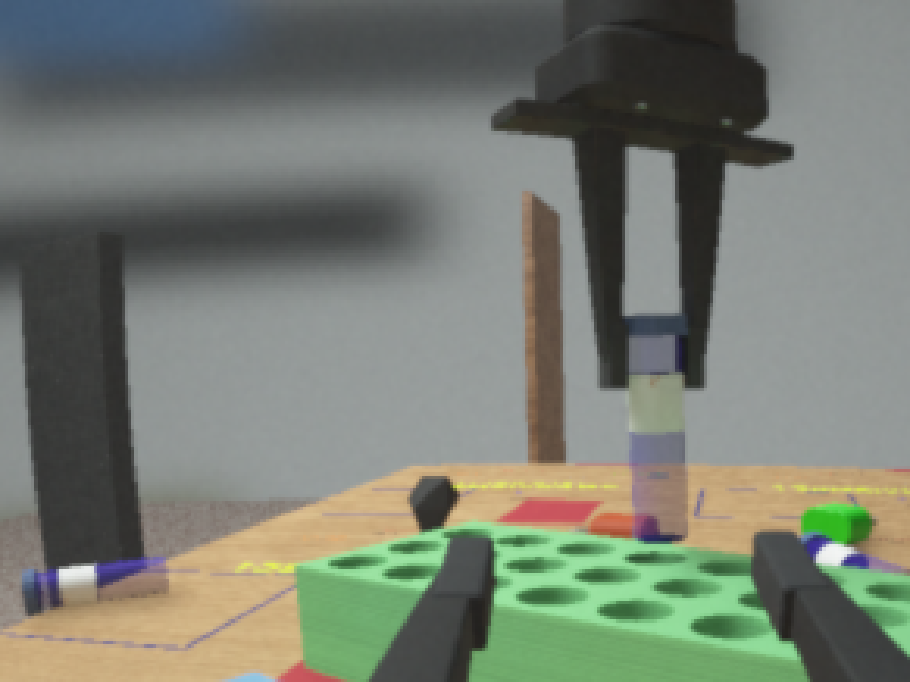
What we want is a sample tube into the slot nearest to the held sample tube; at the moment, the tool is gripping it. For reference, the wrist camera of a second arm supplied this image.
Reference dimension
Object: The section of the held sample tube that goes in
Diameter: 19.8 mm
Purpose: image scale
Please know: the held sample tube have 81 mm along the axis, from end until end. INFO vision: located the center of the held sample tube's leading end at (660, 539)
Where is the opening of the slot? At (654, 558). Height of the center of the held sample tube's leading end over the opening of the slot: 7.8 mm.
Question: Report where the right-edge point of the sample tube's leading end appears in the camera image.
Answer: (684, 538)
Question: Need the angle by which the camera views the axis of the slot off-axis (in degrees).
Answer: 77°
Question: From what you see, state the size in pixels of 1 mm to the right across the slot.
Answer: 2.7
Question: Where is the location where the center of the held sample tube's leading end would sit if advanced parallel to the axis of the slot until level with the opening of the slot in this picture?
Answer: (660, 559)
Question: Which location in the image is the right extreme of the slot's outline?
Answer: (686, 558)
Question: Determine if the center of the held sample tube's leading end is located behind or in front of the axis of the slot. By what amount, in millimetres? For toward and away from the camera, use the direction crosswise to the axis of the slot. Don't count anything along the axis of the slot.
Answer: Can't tell exactly from this view: probably between 16.0 mm in front and 6.0 mm behind. I'd look again from closer, or from another side.
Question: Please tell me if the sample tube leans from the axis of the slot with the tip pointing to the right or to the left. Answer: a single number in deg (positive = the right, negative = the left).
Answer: 2
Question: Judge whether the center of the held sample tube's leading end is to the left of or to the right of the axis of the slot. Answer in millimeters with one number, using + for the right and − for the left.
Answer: 2.2
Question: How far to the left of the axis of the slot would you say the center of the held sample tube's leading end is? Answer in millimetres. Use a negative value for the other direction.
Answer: -2.2
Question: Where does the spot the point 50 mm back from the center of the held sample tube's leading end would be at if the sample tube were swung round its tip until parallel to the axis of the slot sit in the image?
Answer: (659, 402)
